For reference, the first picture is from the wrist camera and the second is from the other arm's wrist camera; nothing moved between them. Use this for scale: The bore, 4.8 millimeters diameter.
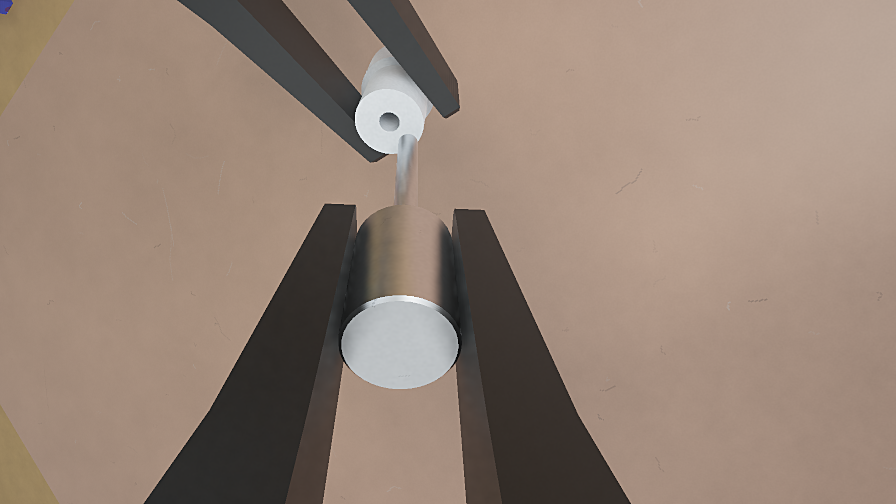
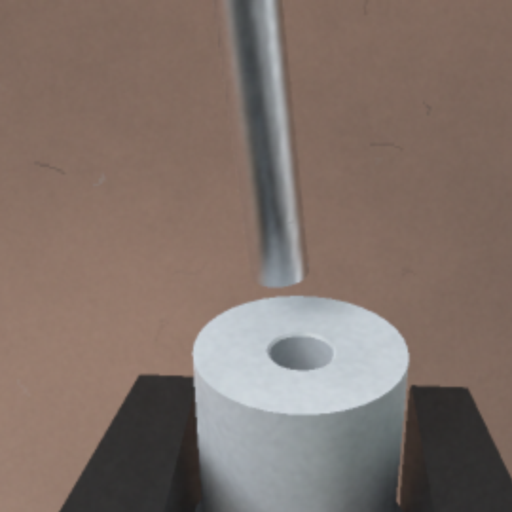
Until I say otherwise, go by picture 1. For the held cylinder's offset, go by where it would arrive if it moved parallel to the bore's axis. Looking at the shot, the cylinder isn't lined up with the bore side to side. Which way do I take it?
Left
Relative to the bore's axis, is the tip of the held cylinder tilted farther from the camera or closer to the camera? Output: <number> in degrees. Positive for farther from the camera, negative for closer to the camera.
5
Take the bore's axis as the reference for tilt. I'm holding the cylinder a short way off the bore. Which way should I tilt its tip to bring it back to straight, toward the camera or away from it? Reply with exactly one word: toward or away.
toward
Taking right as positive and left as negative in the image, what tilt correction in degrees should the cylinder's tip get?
4°
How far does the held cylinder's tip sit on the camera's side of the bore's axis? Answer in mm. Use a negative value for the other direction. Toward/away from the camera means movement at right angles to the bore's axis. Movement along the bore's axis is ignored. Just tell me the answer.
-2
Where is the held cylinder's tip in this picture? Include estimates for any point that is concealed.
(408, 143)
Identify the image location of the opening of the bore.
(389, 122)
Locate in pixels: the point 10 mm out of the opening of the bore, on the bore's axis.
(383, 140)
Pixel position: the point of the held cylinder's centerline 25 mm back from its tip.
(406, 191)
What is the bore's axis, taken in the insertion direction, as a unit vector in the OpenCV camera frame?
[0.04, -0.59, 0.81]
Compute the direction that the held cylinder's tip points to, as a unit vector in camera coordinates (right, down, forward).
[-0.04, -0.54, 0.84]
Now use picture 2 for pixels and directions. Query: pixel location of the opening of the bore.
(301, 350)
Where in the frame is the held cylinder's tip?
(279, 272)
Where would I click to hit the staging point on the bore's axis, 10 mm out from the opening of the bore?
(303, 230)
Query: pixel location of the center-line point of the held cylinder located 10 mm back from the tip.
(264, 148)
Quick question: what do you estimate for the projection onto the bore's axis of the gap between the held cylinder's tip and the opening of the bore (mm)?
4
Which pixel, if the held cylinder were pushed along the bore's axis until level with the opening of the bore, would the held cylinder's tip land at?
(279, 312)
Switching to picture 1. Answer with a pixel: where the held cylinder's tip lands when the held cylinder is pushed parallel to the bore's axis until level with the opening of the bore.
(409, 136)
